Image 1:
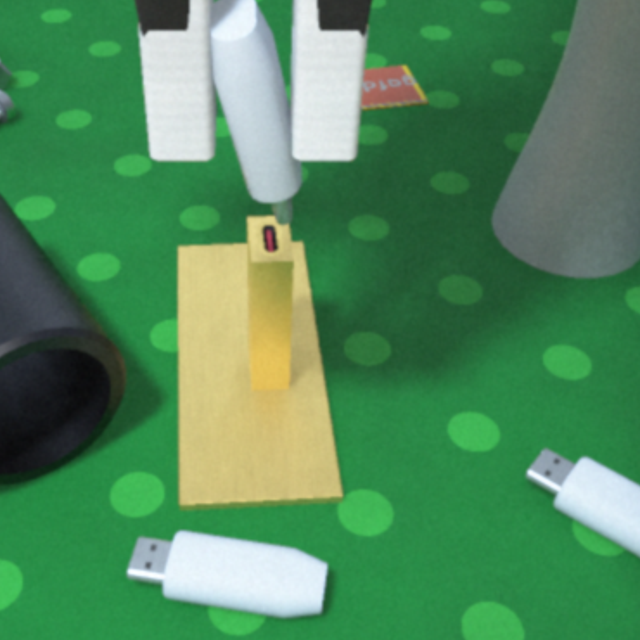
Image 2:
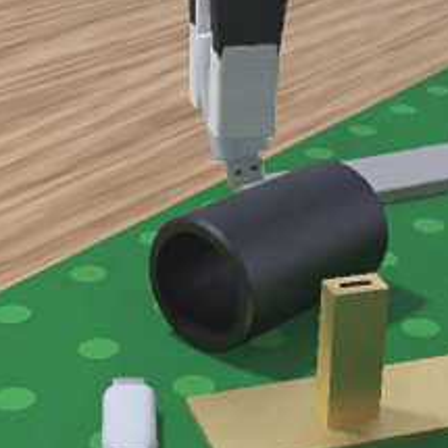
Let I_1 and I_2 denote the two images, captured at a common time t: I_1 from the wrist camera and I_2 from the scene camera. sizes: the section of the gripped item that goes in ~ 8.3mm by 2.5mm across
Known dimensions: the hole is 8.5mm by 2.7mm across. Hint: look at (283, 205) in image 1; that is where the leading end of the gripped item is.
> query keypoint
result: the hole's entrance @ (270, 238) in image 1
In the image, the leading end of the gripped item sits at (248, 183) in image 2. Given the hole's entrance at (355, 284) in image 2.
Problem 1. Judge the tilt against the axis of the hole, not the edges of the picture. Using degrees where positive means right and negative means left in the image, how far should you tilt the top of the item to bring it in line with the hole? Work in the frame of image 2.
14°
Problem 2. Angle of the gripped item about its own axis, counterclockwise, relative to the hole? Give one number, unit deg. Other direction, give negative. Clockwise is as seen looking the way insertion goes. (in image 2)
-4
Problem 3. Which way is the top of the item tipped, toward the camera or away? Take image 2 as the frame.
away
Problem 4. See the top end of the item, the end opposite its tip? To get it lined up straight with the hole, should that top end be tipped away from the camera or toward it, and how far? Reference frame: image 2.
Toward the camera, 8 degrees.
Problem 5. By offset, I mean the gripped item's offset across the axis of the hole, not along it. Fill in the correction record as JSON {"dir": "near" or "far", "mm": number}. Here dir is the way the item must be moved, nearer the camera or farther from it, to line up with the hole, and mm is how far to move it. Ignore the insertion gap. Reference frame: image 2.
{"dir": "far", "mm": 10}
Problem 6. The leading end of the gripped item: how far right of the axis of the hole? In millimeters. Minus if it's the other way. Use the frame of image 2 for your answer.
-25
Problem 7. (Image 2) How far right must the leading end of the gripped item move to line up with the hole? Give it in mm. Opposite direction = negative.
25
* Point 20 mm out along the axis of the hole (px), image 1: (271, 149)
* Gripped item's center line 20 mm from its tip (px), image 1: (256, 104)
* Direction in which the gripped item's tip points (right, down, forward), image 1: [0.20, 0.56, 0.80]
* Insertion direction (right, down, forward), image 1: [0.00, 0.73, 0.69]
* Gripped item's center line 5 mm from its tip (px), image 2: (243, 162)
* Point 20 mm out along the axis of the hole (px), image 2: (360, 205)
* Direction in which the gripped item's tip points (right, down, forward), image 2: [0.19, 0.96, 0.20]
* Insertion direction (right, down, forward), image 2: [-0.06, 0.94, 0.33]
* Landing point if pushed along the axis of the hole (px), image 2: (243, 298)
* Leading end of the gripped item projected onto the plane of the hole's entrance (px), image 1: (280, 339)
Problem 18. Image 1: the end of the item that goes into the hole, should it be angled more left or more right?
left
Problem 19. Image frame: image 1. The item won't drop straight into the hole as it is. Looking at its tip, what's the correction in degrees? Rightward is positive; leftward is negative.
-11°
